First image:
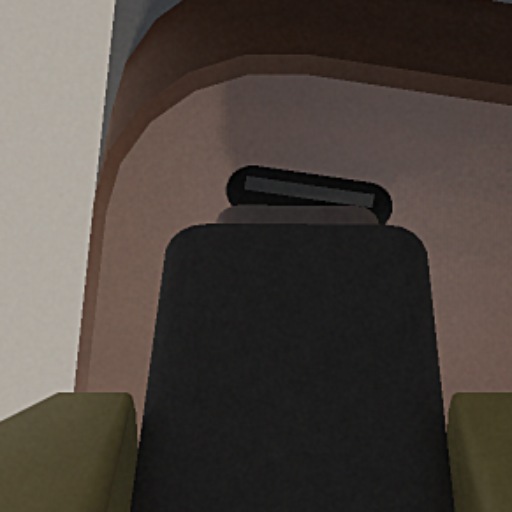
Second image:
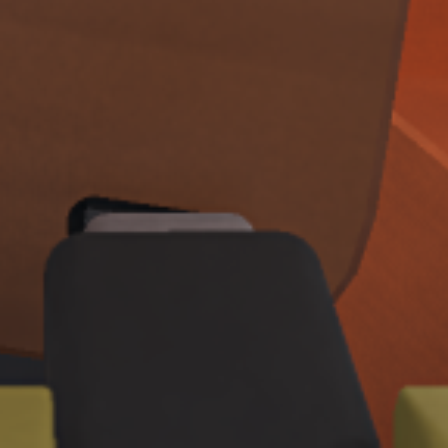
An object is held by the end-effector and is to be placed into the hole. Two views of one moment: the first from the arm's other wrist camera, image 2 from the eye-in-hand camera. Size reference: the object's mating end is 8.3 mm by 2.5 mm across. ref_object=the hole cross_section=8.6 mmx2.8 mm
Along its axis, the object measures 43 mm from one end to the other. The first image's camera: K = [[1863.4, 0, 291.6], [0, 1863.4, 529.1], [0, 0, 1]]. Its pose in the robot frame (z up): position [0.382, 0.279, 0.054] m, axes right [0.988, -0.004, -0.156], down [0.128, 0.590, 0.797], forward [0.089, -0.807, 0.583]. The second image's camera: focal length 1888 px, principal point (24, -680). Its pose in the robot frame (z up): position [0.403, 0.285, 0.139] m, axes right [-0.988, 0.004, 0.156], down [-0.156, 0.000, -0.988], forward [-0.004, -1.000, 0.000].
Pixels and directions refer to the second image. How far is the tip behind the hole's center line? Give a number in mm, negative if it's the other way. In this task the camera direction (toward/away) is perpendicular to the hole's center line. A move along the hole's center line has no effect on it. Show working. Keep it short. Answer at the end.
The second image: tip at (168, 237), hole at (152, 234)
The first image: tip at (297, 225), hole at (309, 198)
Let g be the gap along the axis, d the offset away from the second image's camera, and s the offset to the right in the second image
s ≈ 0.7 mm
In the second image it looks 0.2 mm out along the axis: 0.44 g + 0.9 d - 0.01 s = 0.2
In the first image it looks 1.3 mm out along the axis: 0.44 g - 0.89 d + 0.13 s = 1.3
Solving: g = 1.6 mm, d = -0.6 mm
So: -0.6
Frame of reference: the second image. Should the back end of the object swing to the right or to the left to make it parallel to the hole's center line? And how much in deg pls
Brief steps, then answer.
Tip at (168, 237)
10 mm back along its center line: (188, 350)
If it were straight, that would be at (186, 350)
The difference has a component of 1.1 px to the right
At about 23.28 px/mm, that's 1.1 / 23.28 = 0.0 mm
Its back end leans asin(0.0 / 10) = 0° that way
So: 0°
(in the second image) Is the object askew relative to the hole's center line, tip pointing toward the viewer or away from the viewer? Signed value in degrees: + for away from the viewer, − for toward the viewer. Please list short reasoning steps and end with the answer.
If it were straight, the object would be seen about 26° from end-on
It's seen about 26° from end-on
Its back end leans 26 - 26 = 0°
So: 0
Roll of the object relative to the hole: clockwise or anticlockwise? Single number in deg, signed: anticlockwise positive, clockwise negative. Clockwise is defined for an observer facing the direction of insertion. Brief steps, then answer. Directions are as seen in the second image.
Across its tip, its midline runs from (83, 237) to (253, 236)
Matched to the hole, that would run from (84, 224) to (252, 249)
So it's rolled about 9° anticlockwise
So: 9
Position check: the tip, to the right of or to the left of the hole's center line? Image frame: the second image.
Right
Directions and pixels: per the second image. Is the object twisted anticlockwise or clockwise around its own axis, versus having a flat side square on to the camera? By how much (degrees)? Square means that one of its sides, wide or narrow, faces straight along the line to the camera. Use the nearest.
Clockwise, 10°
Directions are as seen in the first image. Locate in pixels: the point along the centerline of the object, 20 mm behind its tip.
(293, 444)
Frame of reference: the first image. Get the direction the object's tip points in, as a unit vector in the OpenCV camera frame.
[0.01, -0.59, 0.81]
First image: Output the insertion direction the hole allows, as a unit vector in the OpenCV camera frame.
[0.00, -0.59, 0.81]
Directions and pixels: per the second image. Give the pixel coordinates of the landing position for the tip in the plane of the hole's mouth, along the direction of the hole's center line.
(165, 220)
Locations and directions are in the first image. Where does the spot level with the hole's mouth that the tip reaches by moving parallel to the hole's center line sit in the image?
(297, 210)
